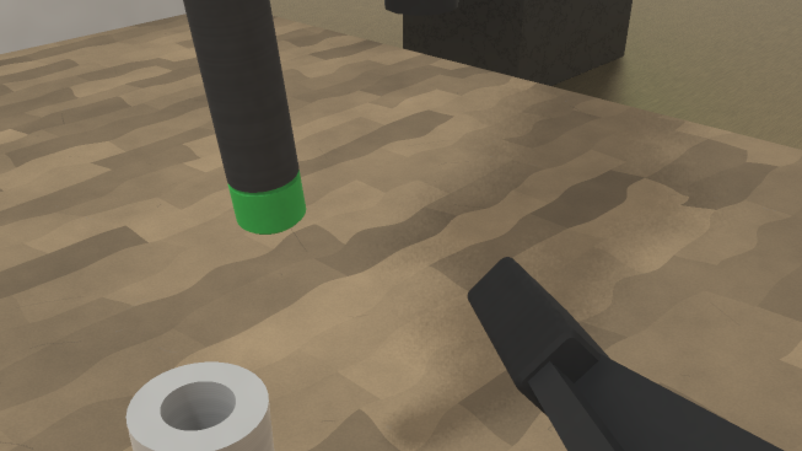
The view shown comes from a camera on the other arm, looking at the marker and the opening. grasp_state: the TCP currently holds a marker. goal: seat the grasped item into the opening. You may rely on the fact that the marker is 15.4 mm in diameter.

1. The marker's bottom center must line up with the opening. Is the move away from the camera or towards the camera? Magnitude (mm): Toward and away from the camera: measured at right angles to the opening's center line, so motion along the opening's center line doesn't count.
Towards, 23.2 mm
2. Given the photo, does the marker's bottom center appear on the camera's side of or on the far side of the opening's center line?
Far side
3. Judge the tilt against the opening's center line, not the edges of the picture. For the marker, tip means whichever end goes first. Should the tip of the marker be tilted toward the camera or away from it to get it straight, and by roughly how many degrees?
Toward the camera, 6°
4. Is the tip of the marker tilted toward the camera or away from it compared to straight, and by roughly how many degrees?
Away from the camera, 6°
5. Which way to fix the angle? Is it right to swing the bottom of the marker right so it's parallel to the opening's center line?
No
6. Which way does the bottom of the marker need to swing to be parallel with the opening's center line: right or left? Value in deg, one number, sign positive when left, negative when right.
6
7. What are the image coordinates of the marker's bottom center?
[272, 216]
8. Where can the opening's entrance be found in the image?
[198, 405]
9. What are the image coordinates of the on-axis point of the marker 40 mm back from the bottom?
[235, 40]
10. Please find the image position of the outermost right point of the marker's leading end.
[302, 210]
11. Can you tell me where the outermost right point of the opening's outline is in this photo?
[235, 399]
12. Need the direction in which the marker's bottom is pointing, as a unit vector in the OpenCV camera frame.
[0.10, 0.77, 0.63]
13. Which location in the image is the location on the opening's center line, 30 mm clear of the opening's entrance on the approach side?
[177, 284]
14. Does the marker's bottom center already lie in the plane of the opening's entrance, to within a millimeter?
No
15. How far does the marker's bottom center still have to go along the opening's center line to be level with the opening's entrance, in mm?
30.5 mm
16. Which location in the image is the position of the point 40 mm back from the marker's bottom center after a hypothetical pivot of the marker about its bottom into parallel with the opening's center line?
[255, 31]
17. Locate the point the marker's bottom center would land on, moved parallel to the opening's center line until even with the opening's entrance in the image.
[282, 330]
